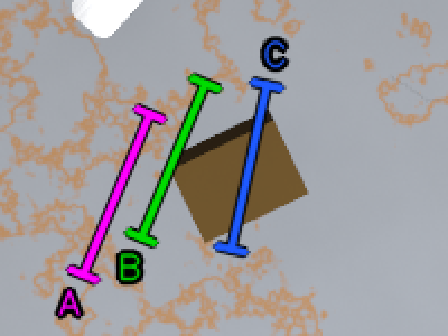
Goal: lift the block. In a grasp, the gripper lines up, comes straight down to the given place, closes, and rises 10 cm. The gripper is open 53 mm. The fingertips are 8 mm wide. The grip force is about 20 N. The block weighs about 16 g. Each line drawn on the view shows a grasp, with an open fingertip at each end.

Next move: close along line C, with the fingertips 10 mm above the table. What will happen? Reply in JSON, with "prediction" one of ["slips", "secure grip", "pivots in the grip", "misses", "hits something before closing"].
{"prediction": "secure grip"}
